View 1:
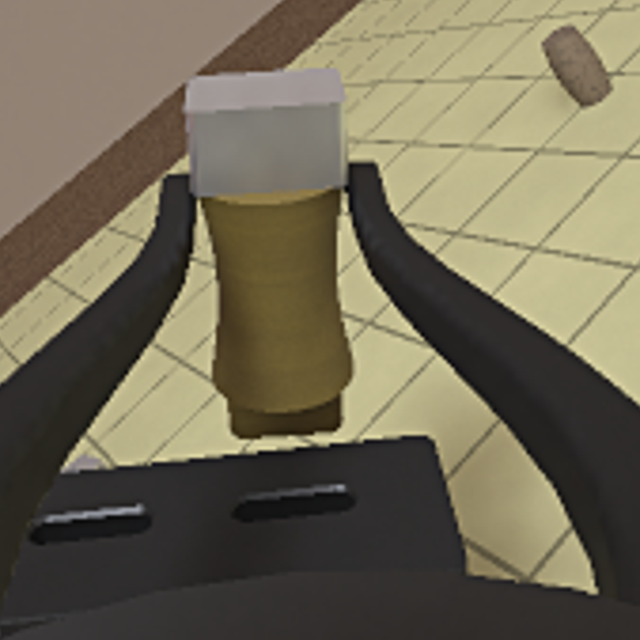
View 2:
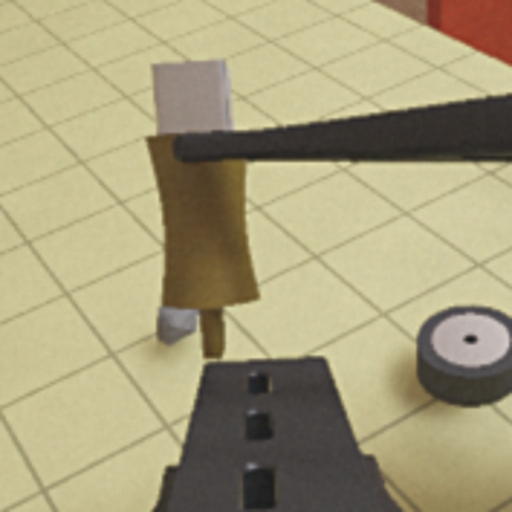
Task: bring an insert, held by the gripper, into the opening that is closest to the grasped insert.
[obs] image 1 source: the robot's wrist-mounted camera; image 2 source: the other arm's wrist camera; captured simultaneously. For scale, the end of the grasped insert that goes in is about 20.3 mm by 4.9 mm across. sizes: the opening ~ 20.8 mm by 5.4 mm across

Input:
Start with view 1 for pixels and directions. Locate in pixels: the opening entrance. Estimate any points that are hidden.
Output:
(293, 503)
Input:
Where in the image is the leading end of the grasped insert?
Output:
(287, 428)
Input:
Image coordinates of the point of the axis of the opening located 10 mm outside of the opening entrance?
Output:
(288, 456)
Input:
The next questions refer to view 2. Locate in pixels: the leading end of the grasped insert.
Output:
(215, 352)
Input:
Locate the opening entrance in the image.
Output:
(257, 382)
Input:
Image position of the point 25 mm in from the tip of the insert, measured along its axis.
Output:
(206, 248)
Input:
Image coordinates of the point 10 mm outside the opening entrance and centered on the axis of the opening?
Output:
(255, 342)
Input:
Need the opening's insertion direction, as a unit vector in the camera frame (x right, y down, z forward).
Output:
[0.05, 0.95, 0.30]
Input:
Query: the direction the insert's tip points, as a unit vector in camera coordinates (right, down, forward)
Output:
[0.06, 0.96, 0.27]
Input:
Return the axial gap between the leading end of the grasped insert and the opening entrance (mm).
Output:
8.1
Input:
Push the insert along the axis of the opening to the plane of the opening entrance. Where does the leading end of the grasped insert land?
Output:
(217, 384)
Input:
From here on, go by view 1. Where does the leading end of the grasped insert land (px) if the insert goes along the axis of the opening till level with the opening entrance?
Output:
(290, 464)
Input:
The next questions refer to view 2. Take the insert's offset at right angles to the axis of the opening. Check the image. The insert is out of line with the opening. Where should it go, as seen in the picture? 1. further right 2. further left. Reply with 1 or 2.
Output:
1
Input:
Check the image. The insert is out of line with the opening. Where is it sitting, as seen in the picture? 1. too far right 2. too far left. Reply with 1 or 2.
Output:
2
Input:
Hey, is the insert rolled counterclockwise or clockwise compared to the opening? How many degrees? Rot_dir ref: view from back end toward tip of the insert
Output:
1.1 deg clockwise
